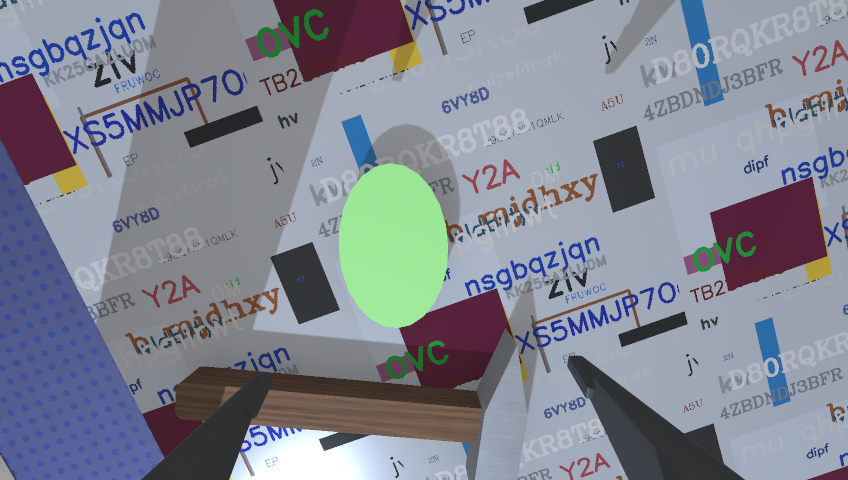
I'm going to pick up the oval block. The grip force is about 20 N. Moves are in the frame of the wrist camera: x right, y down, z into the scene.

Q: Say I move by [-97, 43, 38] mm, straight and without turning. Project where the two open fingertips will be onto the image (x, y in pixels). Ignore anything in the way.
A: [96, 437] and [326, 424]

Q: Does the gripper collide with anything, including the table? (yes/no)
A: no
